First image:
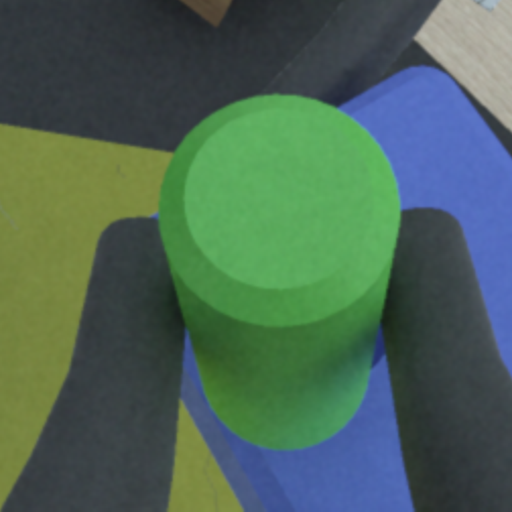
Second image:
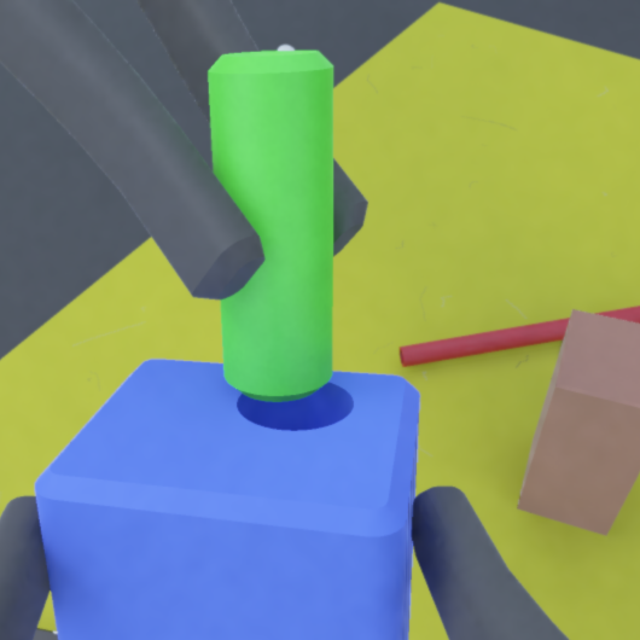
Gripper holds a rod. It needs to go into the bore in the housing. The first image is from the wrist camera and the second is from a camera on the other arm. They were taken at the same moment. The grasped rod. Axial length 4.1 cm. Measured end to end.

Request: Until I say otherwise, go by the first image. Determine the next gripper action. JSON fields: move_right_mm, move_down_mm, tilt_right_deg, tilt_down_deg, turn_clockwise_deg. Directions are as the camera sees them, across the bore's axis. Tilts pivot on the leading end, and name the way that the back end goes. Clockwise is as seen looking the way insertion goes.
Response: {"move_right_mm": 2.5, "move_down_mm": -5.2, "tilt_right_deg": 0, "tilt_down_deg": 0, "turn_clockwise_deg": 0}
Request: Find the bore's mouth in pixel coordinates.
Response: (312, 304)
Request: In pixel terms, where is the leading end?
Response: (284, 365)
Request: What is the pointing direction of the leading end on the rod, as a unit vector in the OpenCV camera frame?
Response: [0.03, 0.50, 0.87]
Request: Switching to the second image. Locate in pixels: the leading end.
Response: (278, 383)
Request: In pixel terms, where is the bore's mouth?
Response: (295, 402)
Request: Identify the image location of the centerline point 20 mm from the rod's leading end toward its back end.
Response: (274, 236)
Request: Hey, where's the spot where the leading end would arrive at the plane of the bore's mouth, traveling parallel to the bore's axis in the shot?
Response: (278, 384)
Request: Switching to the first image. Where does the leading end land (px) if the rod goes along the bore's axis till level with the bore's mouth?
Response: (284, 366)
